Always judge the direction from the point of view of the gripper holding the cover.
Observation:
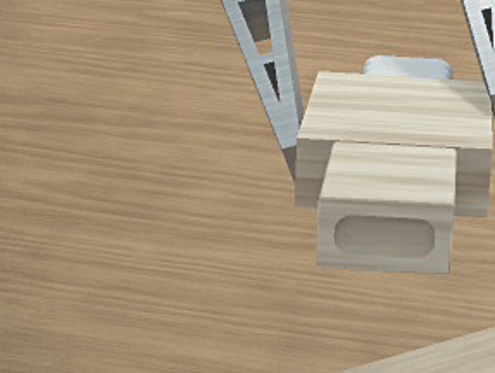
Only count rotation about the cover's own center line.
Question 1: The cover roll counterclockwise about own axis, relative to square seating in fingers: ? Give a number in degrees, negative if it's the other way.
16
